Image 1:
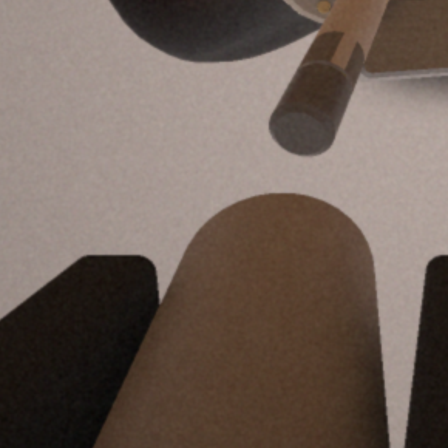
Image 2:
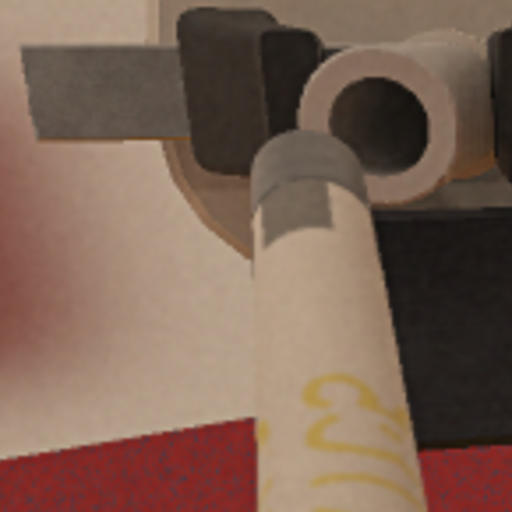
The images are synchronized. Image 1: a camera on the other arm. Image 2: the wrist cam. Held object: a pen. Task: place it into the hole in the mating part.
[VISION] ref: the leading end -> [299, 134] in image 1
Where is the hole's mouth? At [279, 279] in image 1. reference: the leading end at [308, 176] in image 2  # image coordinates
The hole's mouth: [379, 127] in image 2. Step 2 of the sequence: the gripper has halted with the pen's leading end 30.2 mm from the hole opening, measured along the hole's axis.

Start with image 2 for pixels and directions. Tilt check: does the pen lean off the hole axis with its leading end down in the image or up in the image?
Up

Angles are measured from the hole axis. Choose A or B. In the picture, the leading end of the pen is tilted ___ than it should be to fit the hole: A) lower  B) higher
B

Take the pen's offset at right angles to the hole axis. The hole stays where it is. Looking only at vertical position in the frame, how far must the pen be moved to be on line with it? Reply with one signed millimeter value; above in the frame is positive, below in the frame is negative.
+2.2 mm

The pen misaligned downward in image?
Yes

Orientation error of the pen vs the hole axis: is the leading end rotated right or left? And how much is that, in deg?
Left, 12.9 deg
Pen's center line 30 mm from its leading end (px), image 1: [349, 30]
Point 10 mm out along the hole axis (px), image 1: [289, 223]
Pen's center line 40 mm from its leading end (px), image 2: [333, 417]
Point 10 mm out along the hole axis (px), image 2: [358, 133]
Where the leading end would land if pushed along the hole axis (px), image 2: [380, 149]
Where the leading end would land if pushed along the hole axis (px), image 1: [276, 255]
